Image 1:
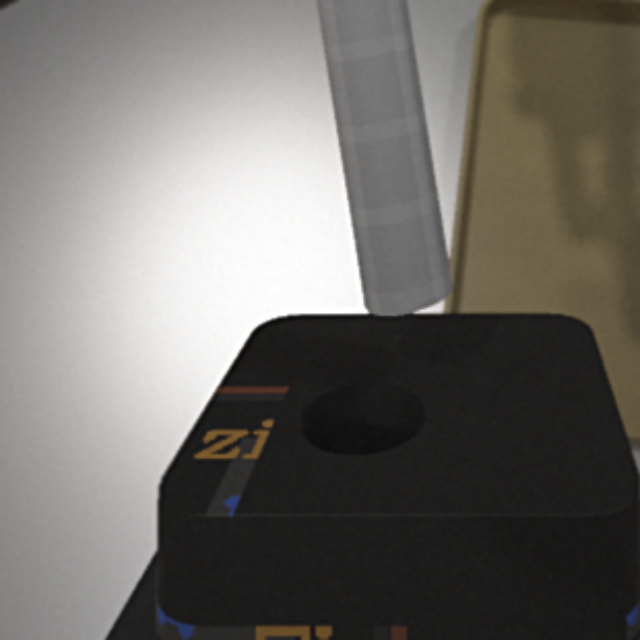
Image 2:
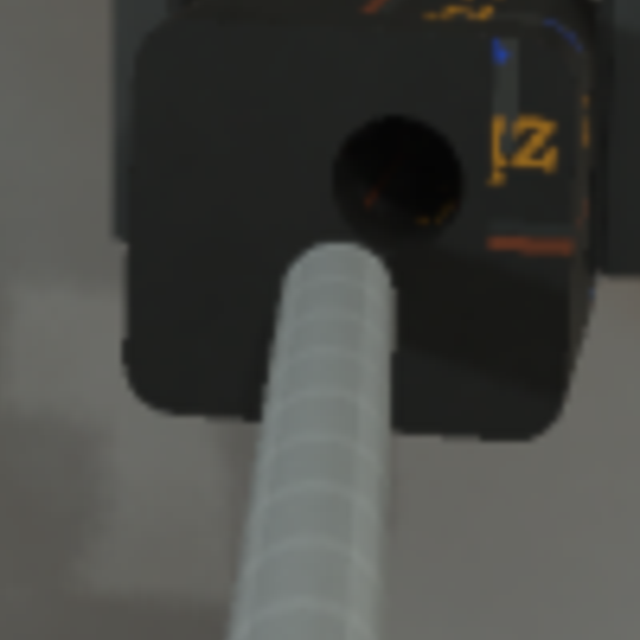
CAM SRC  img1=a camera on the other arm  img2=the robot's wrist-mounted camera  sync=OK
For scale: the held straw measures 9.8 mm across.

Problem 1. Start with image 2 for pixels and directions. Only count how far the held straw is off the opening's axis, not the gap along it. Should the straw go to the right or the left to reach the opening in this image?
The right
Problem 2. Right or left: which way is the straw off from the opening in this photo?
It's off to the left.
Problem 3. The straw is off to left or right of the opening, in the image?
Left
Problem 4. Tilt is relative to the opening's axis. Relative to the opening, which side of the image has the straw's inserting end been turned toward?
Left
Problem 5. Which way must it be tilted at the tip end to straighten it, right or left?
right
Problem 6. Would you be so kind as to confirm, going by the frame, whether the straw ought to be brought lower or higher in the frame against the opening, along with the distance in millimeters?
Higher, 8 mm
